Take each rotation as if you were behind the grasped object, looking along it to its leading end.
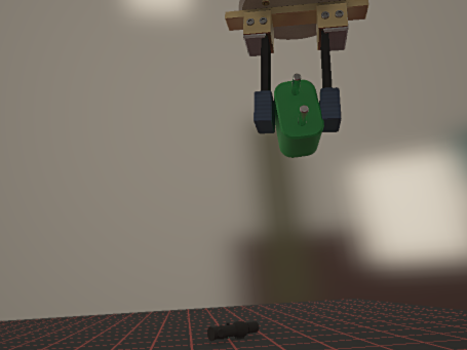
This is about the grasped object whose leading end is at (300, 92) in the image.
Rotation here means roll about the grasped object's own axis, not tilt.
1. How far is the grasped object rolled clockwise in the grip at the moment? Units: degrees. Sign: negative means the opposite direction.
9.5
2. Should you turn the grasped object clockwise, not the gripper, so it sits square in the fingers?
No
